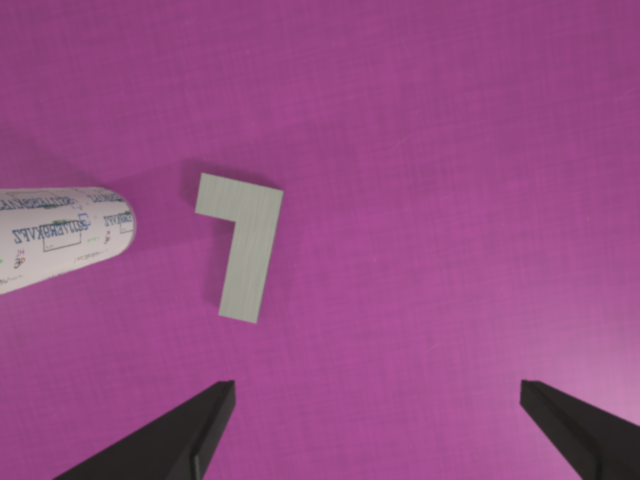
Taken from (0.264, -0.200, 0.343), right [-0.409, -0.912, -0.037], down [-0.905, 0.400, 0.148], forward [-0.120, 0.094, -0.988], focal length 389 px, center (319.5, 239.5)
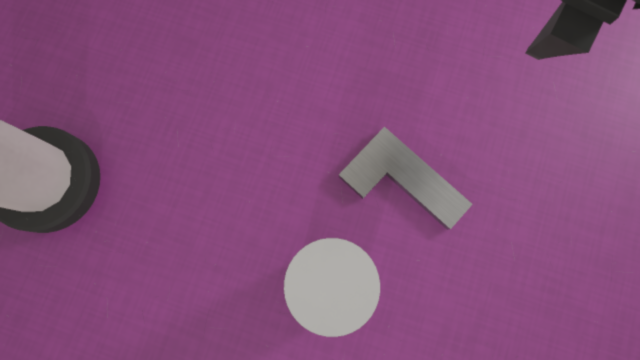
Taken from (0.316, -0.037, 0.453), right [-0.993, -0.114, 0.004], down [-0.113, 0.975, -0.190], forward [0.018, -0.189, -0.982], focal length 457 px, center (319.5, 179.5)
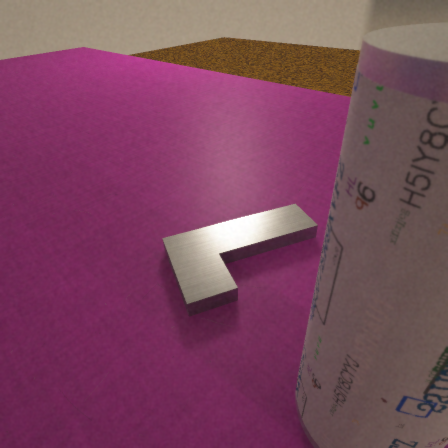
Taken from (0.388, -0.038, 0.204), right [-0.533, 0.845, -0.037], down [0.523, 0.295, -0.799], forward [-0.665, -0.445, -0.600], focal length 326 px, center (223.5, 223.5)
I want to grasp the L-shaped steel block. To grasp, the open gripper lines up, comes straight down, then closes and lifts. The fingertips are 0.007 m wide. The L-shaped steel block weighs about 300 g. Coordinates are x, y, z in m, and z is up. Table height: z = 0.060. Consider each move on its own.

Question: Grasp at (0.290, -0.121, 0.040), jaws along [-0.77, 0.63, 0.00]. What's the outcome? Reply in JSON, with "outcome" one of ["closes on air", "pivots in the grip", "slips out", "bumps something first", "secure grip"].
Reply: {"outcome": "bumps something first"}

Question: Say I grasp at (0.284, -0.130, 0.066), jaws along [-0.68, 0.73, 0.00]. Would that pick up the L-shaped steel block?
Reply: Yes.

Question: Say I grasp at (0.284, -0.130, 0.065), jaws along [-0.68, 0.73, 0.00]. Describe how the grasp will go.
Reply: It's held firmly, and lifts cleanly.

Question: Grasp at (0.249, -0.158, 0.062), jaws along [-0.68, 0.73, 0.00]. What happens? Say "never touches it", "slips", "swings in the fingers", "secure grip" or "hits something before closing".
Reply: hits something before closing

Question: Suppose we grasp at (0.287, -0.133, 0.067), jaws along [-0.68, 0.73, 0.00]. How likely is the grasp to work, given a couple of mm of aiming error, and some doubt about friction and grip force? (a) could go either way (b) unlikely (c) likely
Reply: c

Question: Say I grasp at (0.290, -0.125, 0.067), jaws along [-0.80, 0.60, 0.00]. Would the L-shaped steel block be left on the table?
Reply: No

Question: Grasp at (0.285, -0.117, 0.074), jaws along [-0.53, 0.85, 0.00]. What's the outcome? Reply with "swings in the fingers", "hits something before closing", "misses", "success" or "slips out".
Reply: misses

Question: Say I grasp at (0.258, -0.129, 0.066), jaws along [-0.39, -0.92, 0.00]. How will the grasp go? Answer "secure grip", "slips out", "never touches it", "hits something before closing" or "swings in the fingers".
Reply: secure grip

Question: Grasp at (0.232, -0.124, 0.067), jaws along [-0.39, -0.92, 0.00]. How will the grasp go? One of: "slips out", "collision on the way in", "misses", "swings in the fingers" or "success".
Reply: success
